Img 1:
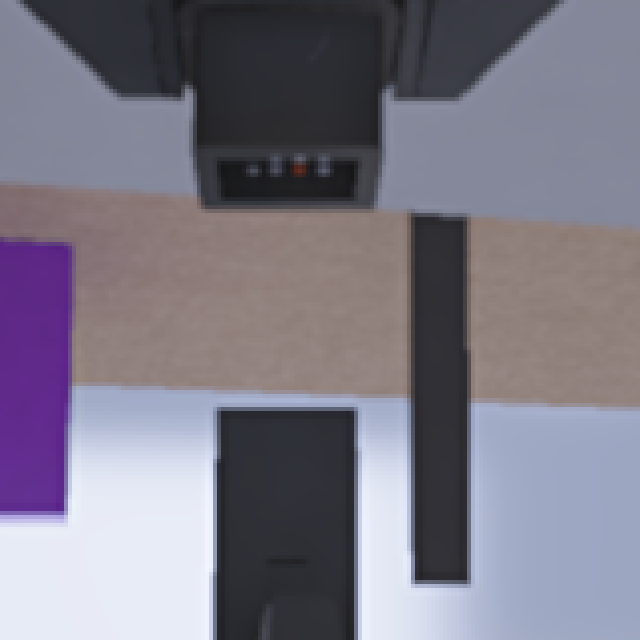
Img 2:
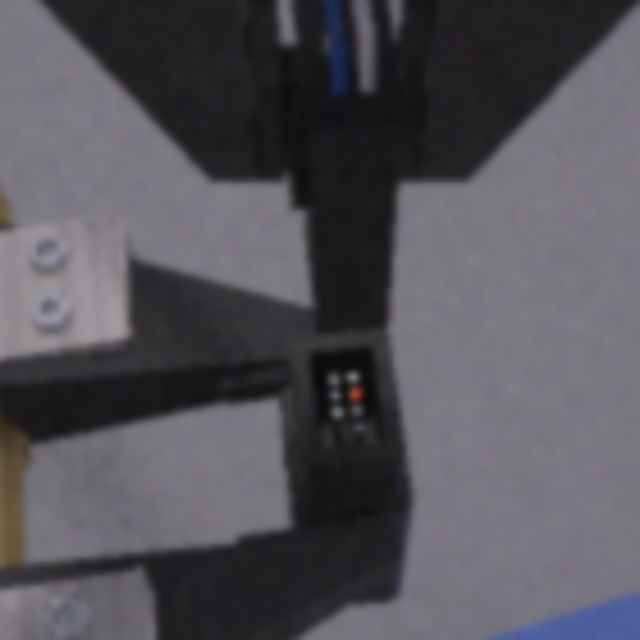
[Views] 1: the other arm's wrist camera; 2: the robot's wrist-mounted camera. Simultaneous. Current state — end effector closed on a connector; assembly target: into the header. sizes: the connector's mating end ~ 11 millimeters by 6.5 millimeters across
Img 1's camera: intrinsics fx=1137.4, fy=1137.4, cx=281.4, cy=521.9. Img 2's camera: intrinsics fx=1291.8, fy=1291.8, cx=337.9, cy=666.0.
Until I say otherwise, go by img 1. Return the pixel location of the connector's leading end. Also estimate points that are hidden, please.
[287, 417]
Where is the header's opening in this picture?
[288, 181]
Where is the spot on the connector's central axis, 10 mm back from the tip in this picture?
[286, 541]
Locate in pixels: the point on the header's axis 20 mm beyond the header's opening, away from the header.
[286, 412]
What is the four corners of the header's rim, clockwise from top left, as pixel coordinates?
[216, 159], [360, 159], [355, 201], [220, 200]
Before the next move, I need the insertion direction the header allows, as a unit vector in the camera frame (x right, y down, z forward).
[0.01, -0.98, 0.20]
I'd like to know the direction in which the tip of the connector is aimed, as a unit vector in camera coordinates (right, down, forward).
[0.01, -0.98, 0.20]
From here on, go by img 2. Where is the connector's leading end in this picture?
[345, 280]
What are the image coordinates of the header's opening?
[346, 395]
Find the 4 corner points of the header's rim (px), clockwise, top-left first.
[307, 351], [373, 344], [386, 441], [318, 448]
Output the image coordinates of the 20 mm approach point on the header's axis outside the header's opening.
[348, 284]
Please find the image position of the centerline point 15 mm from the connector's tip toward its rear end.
[347, 168]
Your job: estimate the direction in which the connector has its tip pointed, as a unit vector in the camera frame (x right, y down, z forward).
[0.00, 0.31, 0.95]
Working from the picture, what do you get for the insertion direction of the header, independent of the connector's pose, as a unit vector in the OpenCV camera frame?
[0.00, 0.31, 0.95]
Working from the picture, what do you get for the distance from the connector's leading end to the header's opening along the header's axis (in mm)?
20.5 mm
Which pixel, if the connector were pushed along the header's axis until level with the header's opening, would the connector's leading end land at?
[344, 395]
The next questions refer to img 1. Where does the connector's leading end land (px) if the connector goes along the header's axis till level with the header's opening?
[288, 179]
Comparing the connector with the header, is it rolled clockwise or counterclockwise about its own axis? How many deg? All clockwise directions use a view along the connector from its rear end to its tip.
0°
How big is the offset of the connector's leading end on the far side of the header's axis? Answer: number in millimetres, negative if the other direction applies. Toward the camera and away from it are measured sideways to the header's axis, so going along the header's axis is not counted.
-0.2
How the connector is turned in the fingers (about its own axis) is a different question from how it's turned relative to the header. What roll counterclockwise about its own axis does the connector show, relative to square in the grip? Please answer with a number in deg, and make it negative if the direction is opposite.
6
